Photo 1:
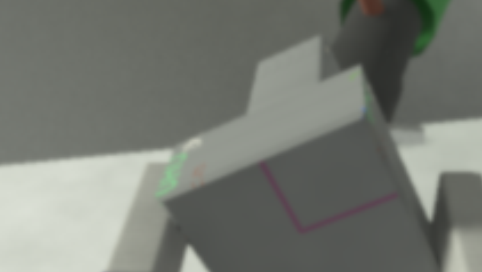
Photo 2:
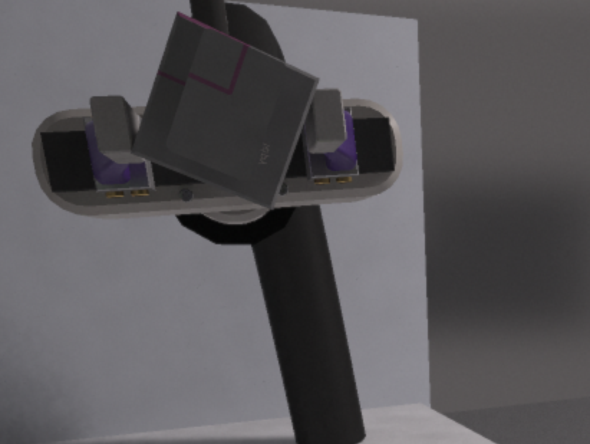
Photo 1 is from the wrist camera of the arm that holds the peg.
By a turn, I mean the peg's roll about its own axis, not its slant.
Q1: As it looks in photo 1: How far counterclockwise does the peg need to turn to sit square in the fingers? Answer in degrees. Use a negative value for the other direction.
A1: -27
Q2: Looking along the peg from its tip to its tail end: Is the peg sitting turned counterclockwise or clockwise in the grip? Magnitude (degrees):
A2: clockwise, 27°
